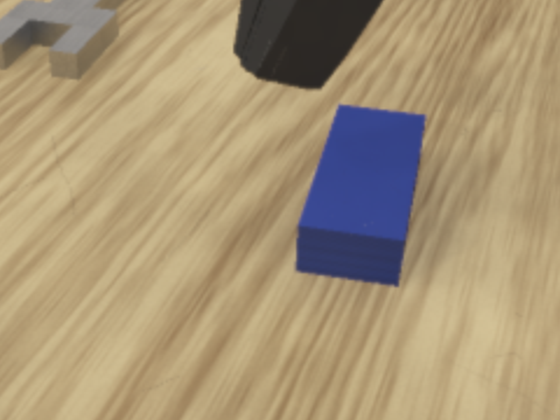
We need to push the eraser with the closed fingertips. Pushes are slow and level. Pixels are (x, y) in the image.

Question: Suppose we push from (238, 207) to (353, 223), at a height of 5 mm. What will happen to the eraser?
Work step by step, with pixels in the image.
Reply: In the image, it goes mostly right.
The center of mass is at (365, 187).
The push's line passes below the center of mass.
Pushing right, below the center of mass, turns it counterclockwise.
Answer: It slides, and turns counterclockwise by about 40° (seen from above).
